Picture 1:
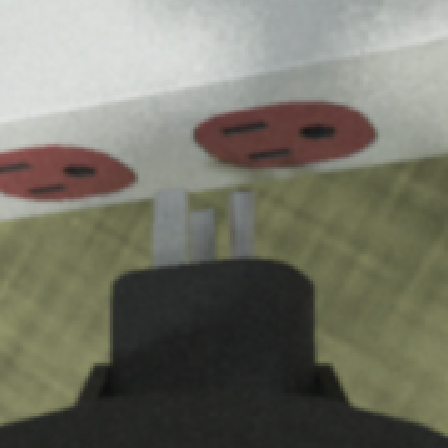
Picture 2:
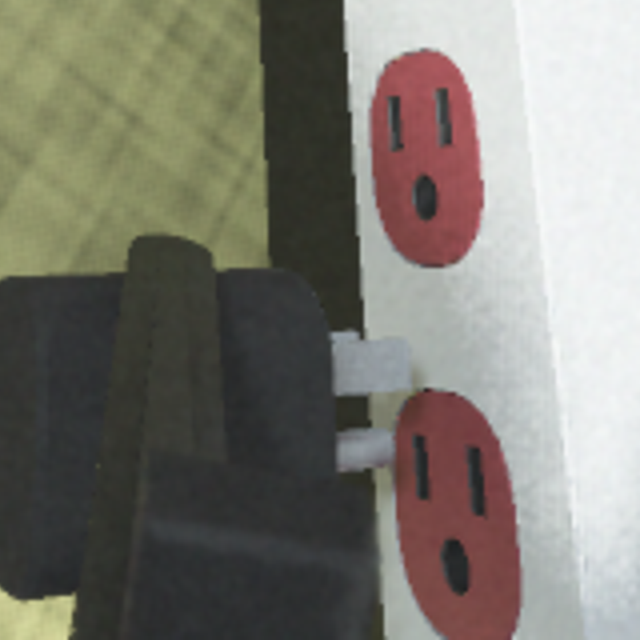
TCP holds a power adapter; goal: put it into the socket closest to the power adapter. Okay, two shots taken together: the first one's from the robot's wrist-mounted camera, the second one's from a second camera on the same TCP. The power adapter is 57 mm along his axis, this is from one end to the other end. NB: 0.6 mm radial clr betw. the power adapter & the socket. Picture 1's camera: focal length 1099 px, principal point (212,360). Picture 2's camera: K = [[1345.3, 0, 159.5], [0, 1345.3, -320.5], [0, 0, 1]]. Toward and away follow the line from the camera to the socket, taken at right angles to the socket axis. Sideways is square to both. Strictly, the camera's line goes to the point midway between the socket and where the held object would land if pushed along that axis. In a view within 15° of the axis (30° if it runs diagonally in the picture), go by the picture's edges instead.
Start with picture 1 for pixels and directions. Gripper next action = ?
Shift the power adapter 13 mm right and 7 mm closer to the camera. Then push it straight in.
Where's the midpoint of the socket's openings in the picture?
(285,137)
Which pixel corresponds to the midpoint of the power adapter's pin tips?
(212,197)
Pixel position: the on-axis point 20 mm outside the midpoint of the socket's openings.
(286,247)
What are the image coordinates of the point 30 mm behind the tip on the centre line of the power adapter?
(212,360)
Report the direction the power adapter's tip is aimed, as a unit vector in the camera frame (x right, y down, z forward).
[0.00, -0.98, 0.19]
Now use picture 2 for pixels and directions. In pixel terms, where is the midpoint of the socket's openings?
(451,516)
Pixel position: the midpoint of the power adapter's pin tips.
(385,399)
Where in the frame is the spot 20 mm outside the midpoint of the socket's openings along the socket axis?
(327,531)
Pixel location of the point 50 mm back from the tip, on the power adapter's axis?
(52,426)
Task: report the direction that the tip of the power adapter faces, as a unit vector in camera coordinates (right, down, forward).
[0.91, 0.14, 0.40]
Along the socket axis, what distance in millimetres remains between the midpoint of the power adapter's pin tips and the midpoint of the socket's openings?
8 mm
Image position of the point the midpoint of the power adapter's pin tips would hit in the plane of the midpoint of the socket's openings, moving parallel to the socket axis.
(433,395)
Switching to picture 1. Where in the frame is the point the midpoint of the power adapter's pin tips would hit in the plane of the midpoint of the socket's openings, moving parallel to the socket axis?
(212,154)
